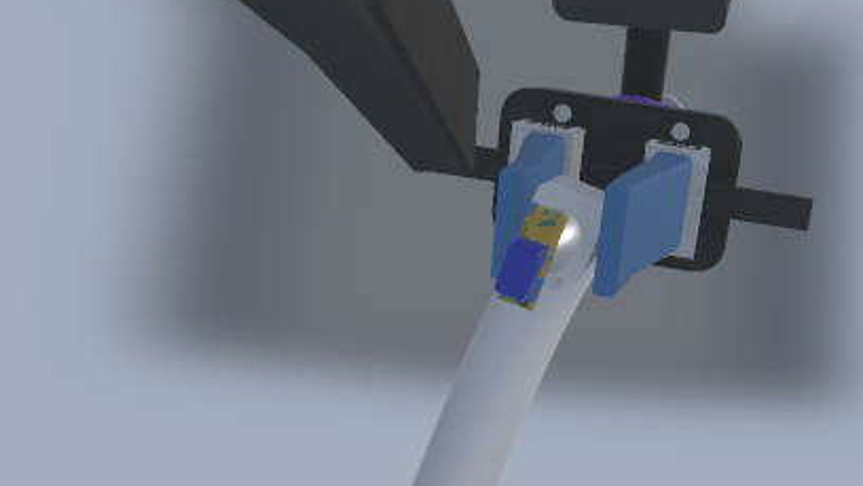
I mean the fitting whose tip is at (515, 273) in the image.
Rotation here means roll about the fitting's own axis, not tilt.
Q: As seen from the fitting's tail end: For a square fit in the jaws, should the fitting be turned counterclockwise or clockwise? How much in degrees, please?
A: Clockwise, 13.9°

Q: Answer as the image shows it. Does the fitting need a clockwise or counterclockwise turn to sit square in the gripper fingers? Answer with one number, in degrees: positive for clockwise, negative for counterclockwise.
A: -13.9

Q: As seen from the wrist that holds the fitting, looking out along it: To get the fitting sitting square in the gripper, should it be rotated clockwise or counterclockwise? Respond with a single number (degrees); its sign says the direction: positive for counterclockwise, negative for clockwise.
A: -13.9
